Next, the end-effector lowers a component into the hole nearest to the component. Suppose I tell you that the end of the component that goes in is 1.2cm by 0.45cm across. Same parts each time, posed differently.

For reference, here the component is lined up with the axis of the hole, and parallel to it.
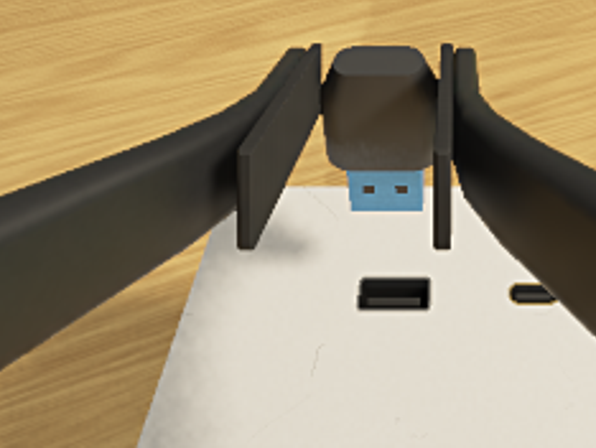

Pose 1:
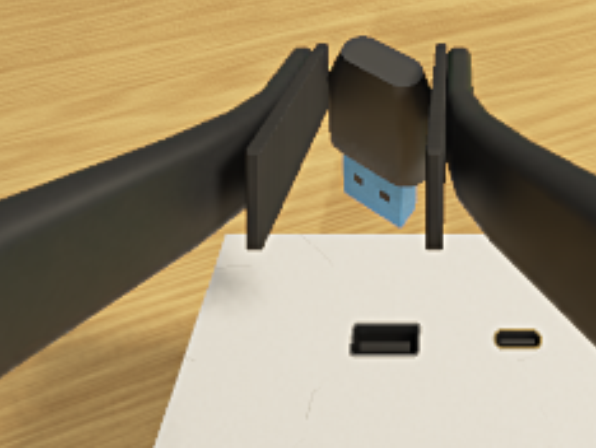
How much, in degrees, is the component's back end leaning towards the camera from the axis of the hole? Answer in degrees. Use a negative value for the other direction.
+3
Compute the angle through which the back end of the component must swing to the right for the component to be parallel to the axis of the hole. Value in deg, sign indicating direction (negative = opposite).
-3
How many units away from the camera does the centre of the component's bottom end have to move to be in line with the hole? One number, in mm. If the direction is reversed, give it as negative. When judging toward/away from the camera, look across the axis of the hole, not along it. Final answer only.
+1.7
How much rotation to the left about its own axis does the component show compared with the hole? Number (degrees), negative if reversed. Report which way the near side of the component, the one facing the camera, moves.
+31
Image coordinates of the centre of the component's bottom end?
(379, 200)
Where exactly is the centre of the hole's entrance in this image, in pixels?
(385, 339)

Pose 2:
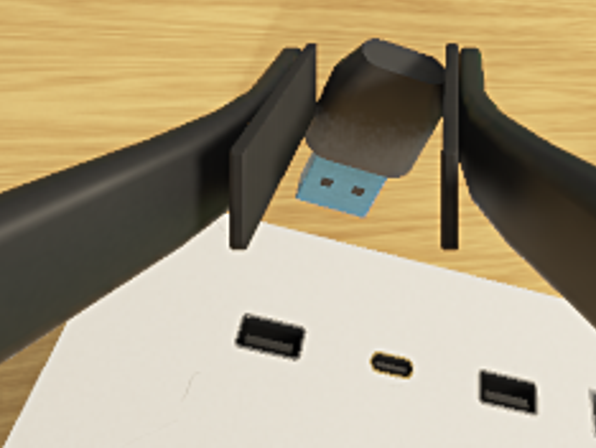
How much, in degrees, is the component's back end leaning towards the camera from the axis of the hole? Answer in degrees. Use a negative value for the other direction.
-6
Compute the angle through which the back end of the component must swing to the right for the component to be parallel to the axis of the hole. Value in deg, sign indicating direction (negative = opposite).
-4
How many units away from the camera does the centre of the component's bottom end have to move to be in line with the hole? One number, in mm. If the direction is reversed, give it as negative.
+2.1
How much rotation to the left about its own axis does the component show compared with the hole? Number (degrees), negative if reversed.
-2
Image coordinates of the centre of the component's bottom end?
(331, 197)
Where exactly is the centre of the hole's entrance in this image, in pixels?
(271, 336)

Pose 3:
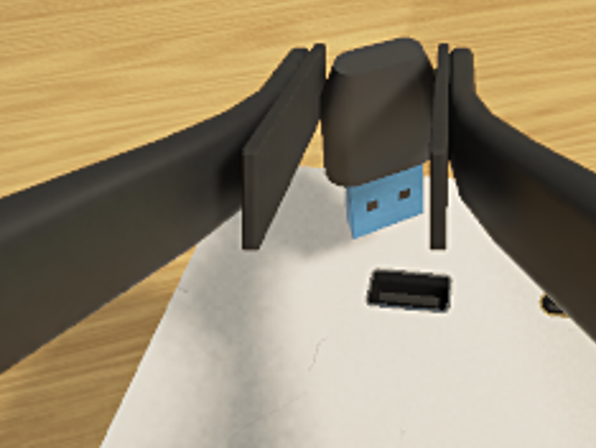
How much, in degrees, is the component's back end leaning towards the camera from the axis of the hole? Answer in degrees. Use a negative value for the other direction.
-4
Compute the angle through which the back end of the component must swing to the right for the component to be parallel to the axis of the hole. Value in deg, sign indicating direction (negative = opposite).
-1
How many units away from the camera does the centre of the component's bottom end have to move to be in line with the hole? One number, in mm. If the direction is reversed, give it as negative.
-5.1
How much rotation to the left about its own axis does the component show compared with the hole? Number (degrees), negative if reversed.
-29
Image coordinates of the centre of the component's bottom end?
(385, 216)
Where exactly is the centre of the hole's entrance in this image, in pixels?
(409, 290)
